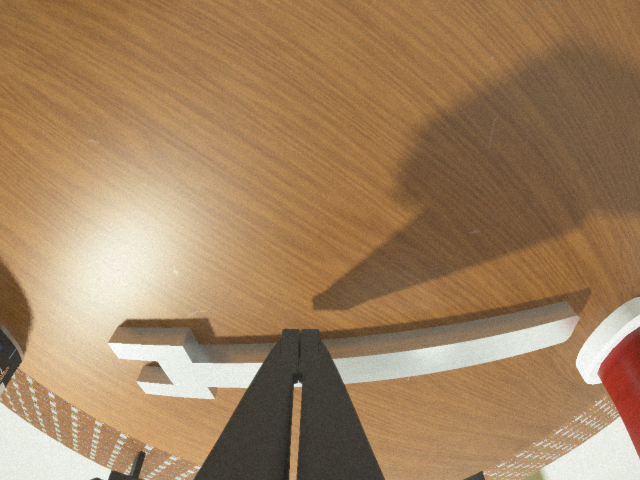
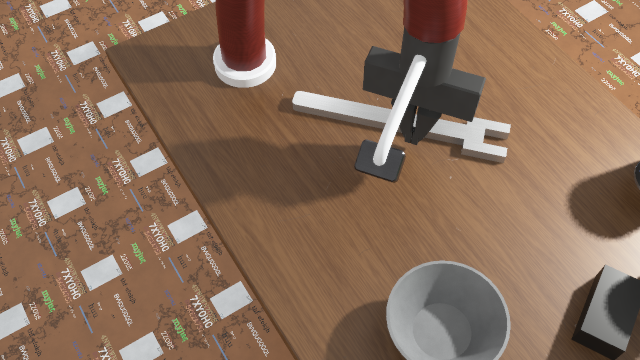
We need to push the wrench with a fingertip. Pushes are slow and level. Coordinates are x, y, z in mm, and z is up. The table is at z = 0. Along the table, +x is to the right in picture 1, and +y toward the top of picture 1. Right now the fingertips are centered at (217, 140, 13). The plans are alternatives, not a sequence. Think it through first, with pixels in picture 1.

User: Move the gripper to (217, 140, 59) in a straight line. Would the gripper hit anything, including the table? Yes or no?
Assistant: Path of the gripper's tip: (301, 335) to (296, 417)
Height above the table: 13 mm to 59 mm
Nothing is in the way.
Answer: No

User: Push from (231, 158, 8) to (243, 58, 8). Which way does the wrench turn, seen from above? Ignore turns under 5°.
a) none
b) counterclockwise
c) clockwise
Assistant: Center of mass: (328, 362)
Path: (329, 299) to (344, 407)
Looking along the push, its line passes 5 mm left of the center of mass.
Pushing on the left turns it clockwise.
Answer: c

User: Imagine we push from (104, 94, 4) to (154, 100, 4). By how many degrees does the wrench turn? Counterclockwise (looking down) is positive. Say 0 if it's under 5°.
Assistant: Center of mass: (328, 362)
Path: (139, 359) to (203, 362)
The line of the push goes through the center of mass.
That leaves almost no lever to turn it.
Answer: 0

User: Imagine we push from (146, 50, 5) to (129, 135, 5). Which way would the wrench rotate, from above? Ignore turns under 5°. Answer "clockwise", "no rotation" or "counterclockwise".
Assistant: Center of mass: (328, 362)
Path: (211, 403) to (150, 320)
Looking along the push, its line passes 95 mm left of the center of mass.
Pushing on the left turns it clockwise.
Answer: clockwise

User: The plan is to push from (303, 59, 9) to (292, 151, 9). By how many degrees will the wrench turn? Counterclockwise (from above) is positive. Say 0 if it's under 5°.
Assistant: Center of mass: (328, 362)
Path: (429, 402) to (451, 308)
Looking along the push, its line passes 66 mm right of the center of mass.
Pushing on the right turns it counterclockwise.
Answer: 20
